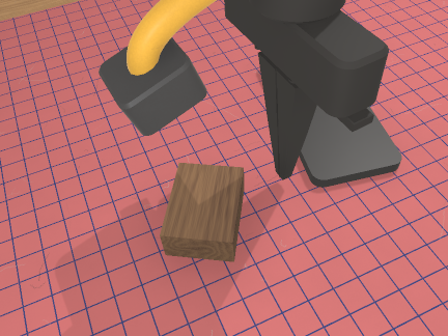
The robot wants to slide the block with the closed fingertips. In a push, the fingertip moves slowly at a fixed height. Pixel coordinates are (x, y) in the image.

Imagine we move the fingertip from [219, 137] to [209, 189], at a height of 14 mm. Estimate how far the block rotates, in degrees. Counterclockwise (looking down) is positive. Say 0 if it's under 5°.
0
